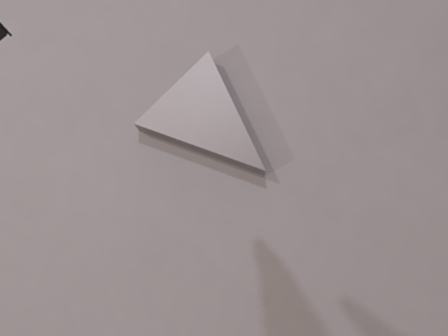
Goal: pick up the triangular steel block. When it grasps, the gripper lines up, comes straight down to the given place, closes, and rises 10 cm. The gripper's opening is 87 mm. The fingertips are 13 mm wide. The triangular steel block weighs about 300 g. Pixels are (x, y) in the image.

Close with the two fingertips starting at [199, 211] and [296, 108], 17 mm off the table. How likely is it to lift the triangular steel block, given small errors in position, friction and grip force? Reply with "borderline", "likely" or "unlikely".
unlikely
